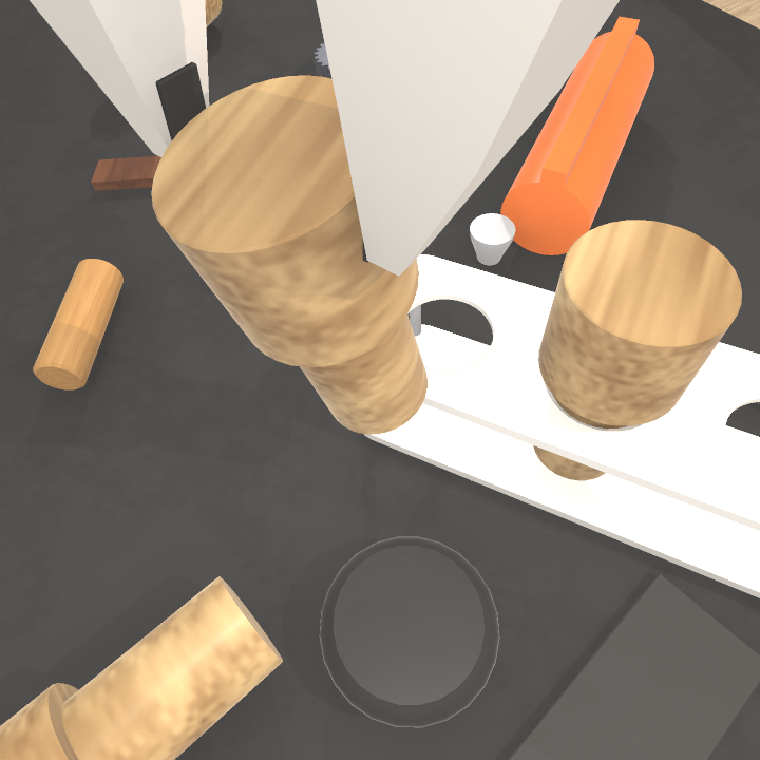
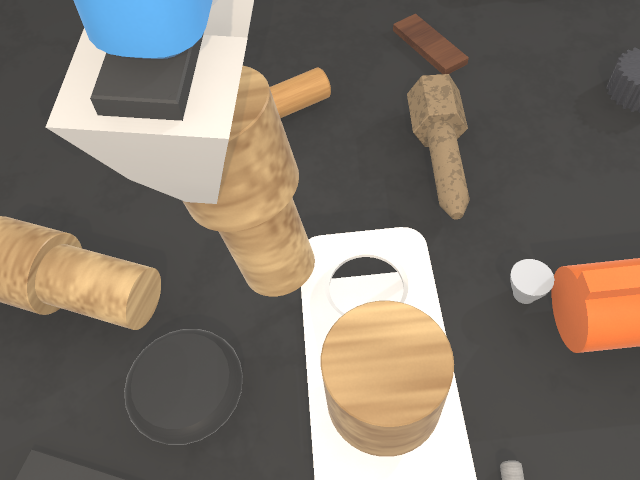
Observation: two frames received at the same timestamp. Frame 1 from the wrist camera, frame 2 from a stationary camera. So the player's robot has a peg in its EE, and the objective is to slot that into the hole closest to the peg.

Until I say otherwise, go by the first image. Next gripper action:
Tilt the peg's back end 9.4° right and 5.1° away from the camera, pivoting on its tip. Move the peg 22.9 mm right and 30.3 mm away from the camera. Then push it straight in.
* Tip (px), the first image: [376, 386]
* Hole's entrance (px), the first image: [445, 327]
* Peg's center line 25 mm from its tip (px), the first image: [355, 344]
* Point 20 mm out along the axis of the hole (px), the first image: [447, 288]
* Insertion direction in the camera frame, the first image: [0.06, 0.55, 0.83]
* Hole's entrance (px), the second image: [366, 284]
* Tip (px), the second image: [279, 265]
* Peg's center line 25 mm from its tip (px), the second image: [262, 230]
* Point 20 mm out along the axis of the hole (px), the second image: [366, 260]
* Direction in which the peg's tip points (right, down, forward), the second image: [0.22, 0.62, 0.76]
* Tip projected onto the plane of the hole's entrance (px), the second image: [282, 276]
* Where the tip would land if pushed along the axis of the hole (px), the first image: [378, 403]
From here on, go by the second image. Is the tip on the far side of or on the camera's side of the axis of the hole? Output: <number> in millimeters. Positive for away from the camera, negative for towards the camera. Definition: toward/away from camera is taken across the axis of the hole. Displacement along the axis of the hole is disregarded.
8.7
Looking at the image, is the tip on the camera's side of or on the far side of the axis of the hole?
Far side
